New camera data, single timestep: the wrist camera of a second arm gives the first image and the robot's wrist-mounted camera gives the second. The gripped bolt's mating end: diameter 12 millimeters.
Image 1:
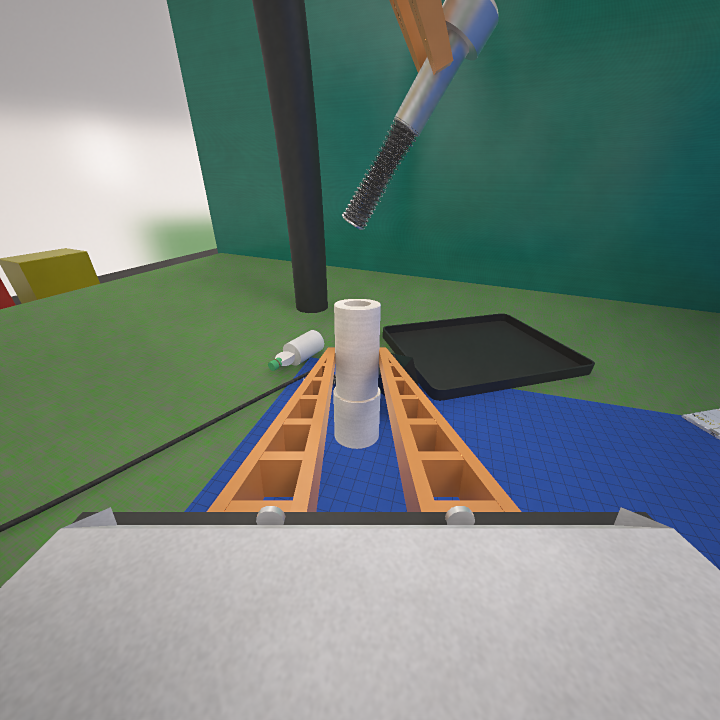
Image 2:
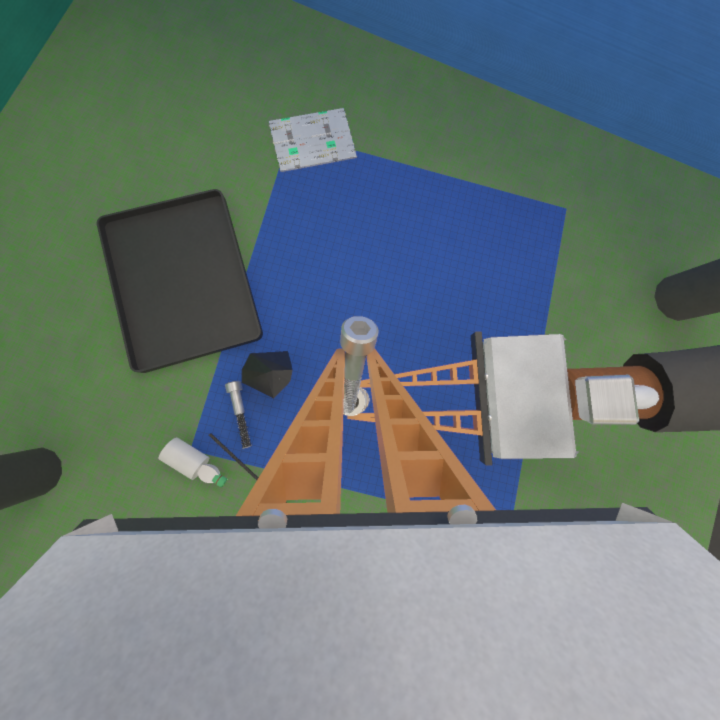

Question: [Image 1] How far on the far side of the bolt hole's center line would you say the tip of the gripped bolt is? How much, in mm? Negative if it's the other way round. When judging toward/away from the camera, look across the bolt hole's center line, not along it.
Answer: 0.0

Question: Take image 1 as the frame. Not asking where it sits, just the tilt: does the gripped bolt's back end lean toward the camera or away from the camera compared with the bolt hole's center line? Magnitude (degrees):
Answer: Toward, 12°

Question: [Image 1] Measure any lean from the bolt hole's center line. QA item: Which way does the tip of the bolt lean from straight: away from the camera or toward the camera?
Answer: The tip leans 12° away from the camera.

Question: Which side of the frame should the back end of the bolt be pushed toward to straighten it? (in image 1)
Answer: Left

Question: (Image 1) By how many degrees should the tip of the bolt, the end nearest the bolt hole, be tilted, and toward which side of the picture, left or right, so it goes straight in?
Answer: 31° to the right
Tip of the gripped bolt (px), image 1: (352, 222)
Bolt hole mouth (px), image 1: (357, 303)
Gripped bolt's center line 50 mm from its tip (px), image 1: (421, 100)
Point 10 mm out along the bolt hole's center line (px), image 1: (357, 283)
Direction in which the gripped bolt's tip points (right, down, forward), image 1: [-0.52, 0.70, 0.49]
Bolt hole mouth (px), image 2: (350, 401)
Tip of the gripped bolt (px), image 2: (346, 406)
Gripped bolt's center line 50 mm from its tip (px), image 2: (354, 363)
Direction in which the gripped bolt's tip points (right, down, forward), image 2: [-0.10, 0.61, 0.78]
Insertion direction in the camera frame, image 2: [0.08, 0.11, 0.99]
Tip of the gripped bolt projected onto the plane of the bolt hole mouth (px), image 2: (351, 404)
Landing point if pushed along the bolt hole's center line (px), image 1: (352, 303)
